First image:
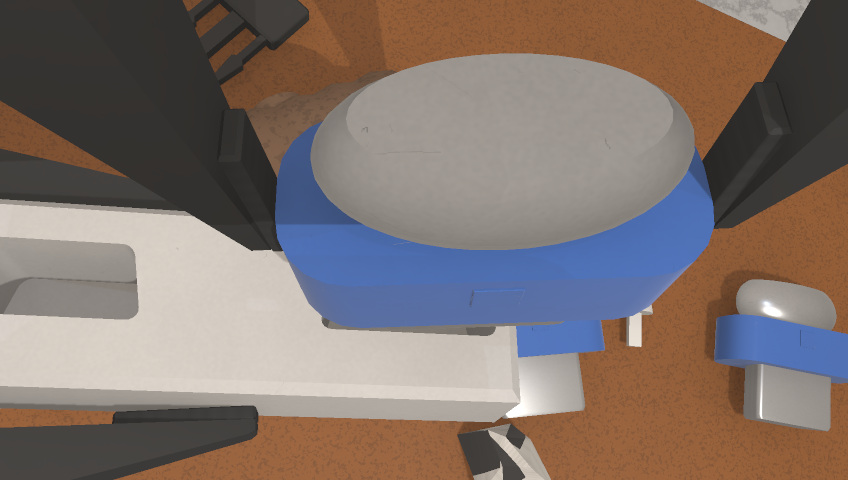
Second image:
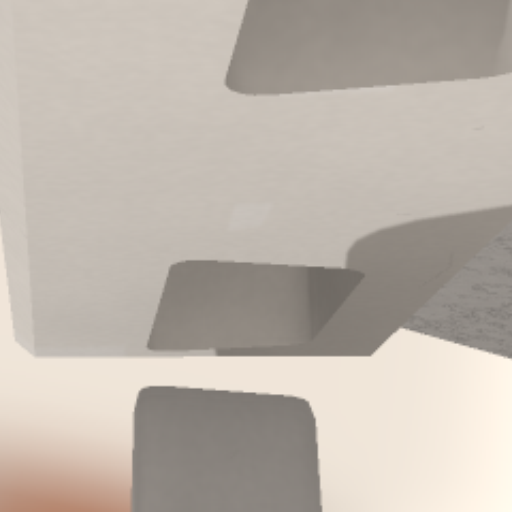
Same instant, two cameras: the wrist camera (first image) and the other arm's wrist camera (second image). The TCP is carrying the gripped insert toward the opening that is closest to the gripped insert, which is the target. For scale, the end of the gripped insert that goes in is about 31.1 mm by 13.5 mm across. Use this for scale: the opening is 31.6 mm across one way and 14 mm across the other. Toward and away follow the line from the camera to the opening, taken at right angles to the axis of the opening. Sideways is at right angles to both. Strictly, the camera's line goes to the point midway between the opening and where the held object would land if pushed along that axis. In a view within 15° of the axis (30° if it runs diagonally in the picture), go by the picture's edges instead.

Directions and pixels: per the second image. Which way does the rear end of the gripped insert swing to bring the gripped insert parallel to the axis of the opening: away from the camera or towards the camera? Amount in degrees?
away, 8°
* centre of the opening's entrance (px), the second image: [247, 311]
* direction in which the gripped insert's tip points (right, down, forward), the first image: [0.00, 0.41, 0.91]
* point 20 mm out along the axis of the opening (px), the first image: [426, 251]
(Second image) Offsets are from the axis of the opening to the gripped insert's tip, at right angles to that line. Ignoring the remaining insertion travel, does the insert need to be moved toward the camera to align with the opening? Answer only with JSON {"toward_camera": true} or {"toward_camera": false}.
{"toward_camera": true}
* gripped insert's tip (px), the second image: [215, 442]
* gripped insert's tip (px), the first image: [471, 291]
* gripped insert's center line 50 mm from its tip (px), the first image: [506, 133]
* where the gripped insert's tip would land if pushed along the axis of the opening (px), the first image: [462, 307]
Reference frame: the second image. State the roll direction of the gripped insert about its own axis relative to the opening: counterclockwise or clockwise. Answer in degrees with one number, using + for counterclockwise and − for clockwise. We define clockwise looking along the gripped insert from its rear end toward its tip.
2
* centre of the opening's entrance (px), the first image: [410, 295]
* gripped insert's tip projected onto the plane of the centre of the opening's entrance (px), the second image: [211, 336]
